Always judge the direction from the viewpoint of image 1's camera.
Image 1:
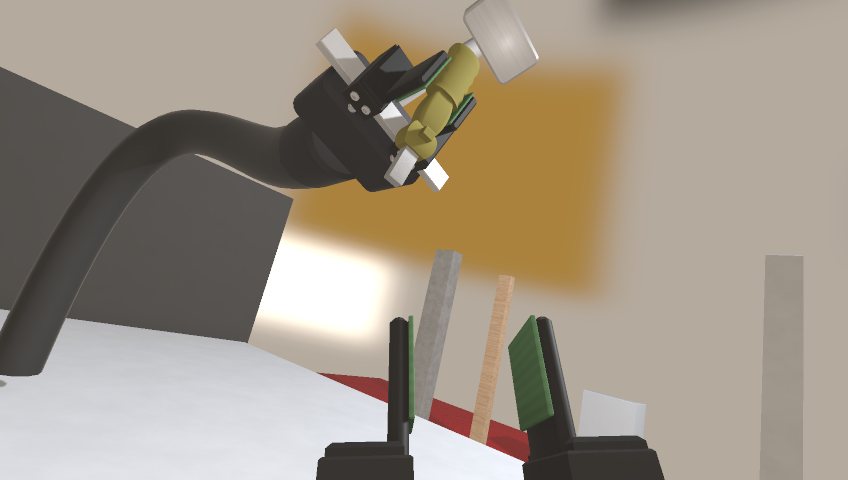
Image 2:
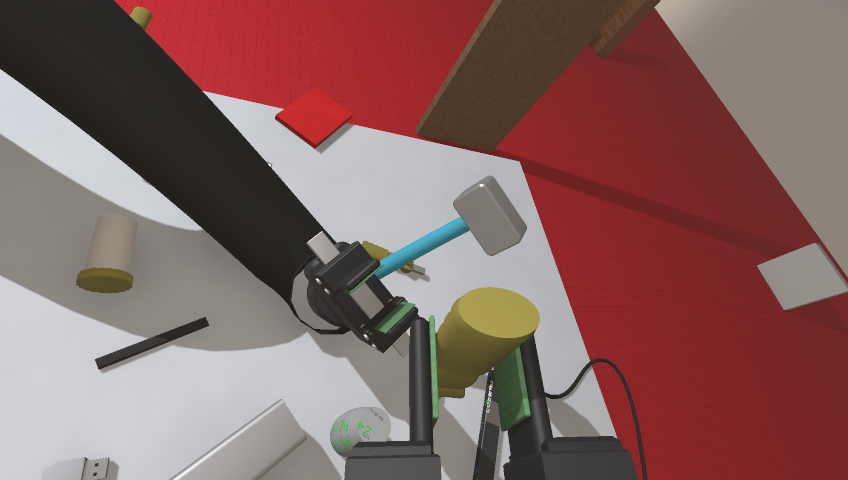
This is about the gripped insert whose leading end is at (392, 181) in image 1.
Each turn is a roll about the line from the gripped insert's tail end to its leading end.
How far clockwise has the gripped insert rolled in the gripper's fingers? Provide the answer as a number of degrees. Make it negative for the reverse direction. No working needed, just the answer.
-5
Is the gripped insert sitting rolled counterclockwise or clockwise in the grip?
Counterclockwise
